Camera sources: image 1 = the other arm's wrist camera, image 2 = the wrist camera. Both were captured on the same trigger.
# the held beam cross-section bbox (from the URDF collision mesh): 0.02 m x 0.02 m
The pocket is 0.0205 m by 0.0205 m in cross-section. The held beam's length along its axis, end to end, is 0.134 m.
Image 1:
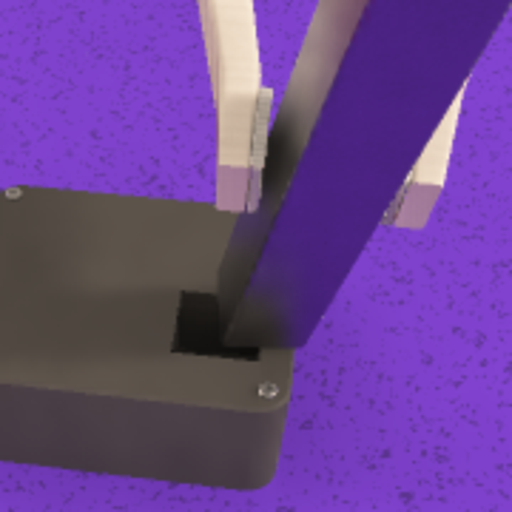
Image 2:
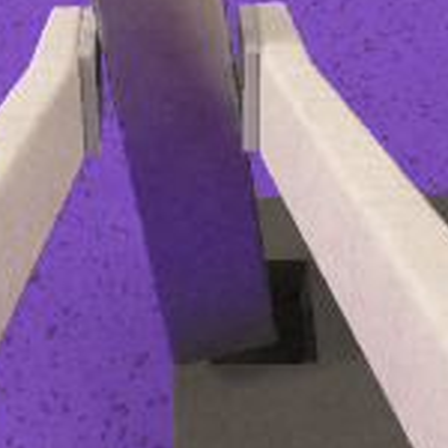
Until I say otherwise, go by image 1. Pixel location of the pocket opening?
[219, 325]
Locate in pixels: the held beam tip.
[261, 307]
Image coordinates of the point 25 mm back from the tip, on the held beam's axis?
[285, 256]
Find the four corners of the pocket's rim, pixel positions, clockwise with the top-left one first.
[181, 290], [266, 299], [260, 361], [170, 352]
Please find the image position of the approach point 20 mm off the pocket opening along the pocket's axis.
[226, 261]
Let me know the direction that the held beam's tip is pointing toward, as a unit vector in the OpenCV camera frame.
[-0.06, 0.27, 0.96]
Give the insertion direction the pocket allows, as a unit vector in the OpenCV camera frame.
[0.02, 0.59, 0.81]
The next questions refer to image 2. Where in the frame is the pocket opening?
[260, 310]
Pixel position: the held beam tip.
[215, 312]
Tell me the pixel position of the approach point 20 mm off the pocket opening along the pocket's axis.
[265, 267]
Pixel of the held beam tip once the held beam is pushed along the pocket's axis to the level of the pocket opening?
[214, 322]
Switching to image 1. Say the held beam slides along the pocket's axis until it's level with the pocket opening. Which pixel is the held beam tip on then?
[259, 323]
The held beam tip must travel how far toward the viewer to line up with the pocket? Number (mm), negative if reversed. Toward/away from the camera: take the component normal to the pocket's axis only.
2
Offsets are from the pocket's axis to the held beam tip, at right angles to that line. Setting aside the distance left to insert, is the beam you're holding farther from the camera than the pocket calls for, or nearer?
Farther
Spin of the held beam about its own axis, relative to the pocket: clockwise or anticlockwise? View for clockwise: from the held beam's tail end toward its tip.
Anticlockwise
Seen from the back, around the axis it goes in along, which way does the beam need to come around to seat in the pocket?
Clockwise
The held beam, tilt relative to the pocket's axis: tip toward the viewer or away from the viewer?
Away
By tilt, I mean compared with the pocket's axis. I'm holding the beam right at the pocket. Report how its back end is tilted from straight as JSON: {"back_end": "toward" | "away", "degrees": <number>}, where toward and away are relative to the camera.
{"back_end": "toward", "degrees": 19}
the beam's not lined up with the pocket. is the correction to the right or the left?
to the left
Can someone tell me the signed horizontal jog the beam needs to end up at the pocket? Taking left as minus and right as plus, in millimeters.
-9 mm
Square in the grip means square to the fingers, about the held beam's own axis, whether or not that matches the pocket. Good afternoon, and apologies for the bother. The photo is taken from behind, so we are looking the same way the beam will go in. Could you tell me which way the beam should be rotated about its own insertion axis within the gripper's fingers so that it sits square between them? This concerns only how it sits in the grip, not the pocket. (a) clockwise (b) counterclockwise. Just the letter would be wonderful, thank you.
a
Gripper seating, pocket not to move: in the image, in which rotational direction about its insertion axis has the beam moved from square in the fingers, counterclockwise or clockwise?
Counterclockwise
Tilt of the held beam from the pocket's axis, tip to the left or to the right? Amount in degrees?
8° left
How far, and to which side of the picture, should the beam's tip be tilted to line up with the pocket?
8° to the right
